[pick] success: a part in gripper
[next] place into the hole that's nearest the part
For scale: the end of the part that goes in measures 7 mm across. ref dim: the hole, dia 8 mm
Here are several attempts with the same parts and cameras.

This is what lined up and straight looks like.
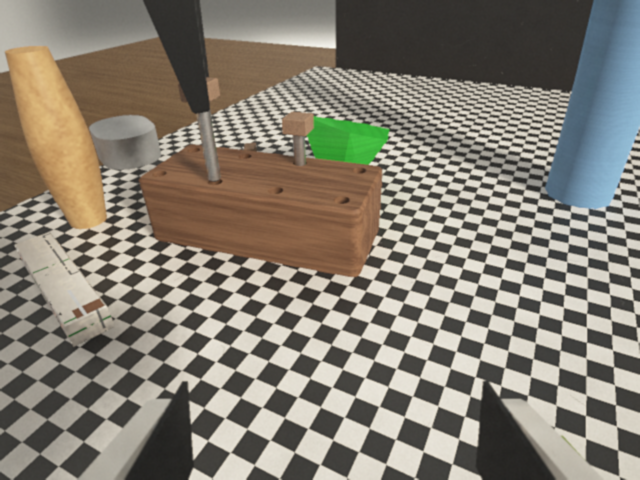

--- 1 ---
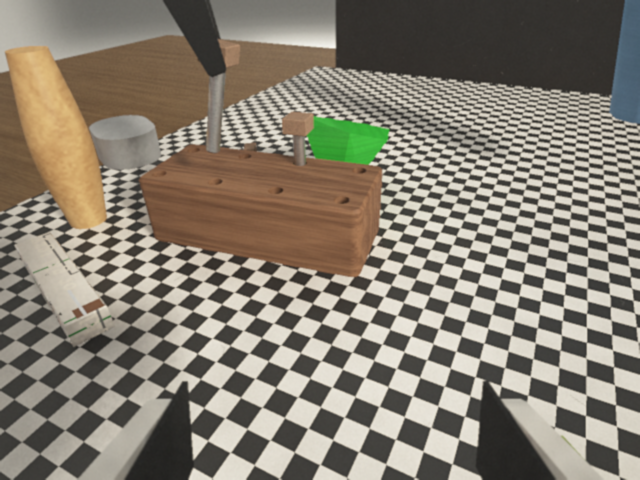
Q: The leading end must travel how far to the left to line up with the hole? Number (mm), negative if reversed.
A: 1.4
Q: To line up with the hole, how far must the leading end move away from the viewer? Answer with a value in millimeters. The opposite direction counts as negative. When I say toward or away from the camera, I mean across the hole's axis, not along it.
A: 6.3

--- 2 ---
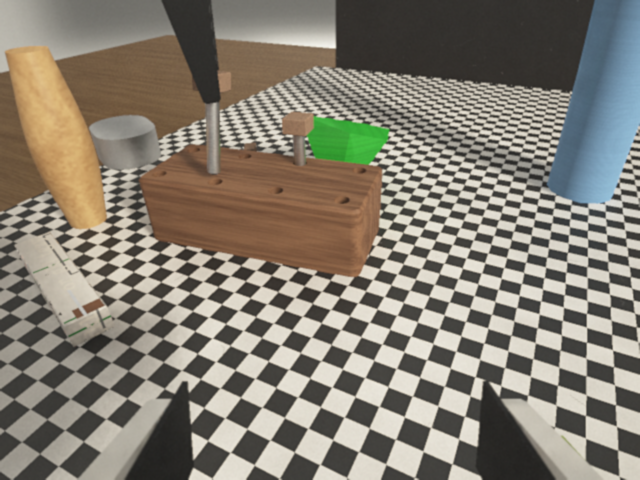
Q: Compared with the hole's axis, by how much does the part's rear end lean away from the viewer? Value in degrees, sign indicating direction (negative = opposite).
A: 4.1
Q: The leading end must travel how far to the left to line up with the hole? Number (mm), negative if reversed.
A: 0.2
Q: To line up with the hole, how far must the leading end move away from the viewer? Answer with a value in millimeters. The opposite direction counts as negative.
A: -1.8

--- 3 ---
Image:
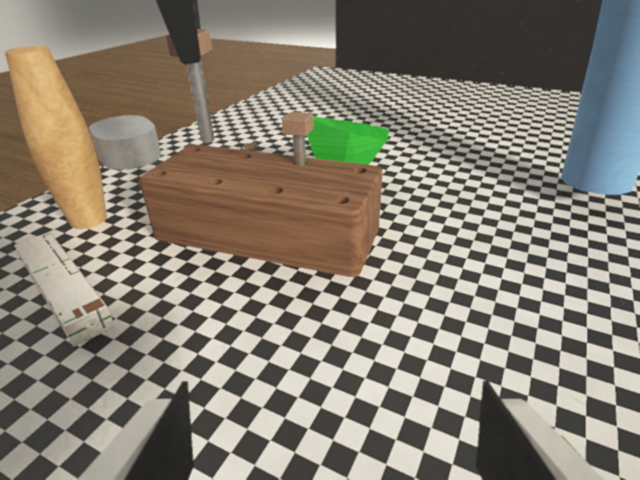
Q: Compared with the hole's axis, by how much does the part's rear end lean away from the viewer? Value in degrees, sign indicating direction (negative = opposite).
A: -5.4
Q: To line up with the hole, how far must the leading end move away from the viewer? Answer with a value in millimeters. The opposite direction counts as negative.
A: 1.3

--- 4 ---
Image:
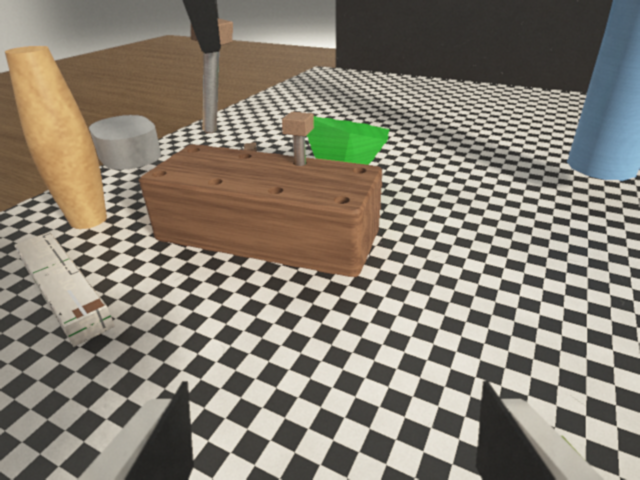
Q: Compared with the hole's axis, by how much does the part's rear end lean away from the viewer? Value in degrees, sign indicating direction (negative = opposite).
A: -3.7
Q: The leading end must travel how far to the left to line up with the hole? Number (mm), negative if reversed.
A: 1.4

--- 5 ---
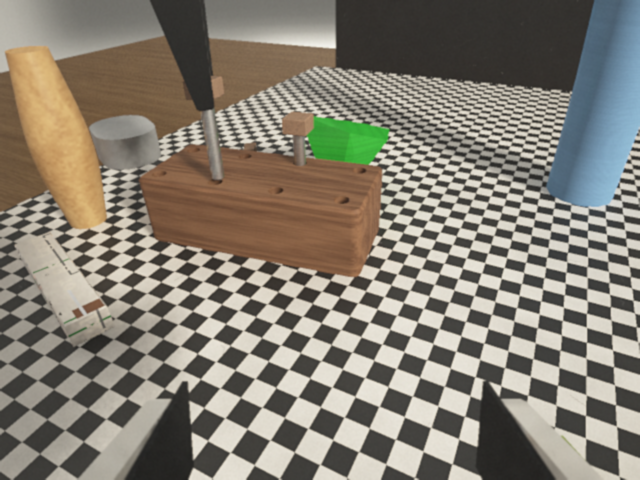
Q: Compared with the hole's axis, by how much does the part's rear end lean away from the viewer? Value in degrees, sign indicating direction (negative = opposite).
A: 2.3
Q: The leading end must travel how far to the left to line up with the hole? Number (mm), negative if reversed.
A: 2.0

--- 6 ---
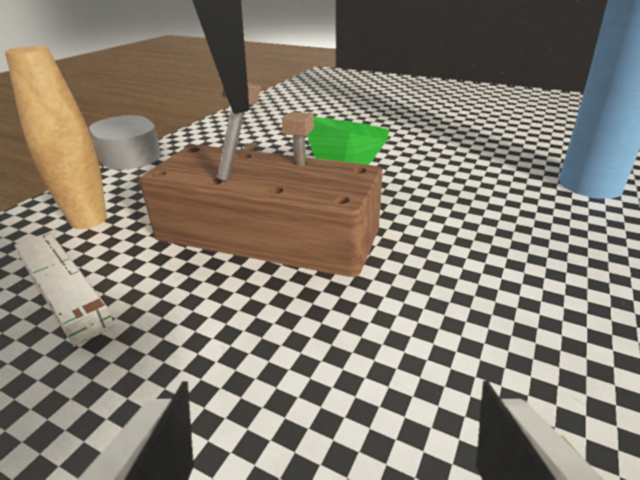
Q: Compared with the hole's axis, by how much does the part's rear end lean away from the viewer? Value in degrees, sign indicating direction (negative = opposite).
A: 3.8
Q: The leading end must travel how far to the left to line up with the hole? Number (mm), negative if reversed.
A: 4.2

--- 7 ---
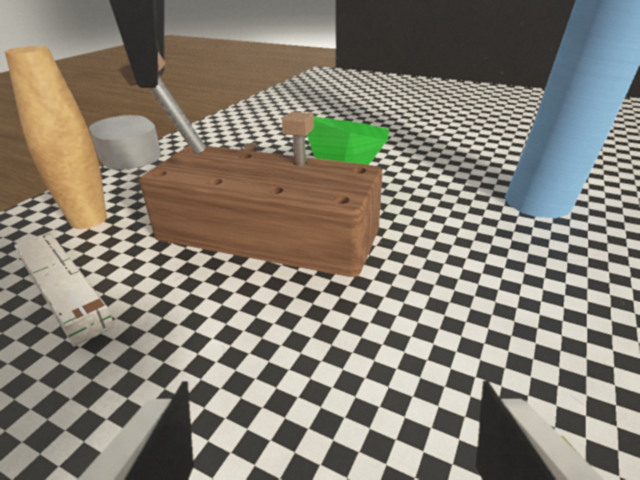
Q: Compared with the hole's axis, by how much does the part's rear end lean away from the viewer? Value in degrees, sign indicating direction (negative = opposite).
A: -2.7
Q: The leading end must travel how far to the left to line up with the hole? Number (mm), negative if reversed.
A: -4.3
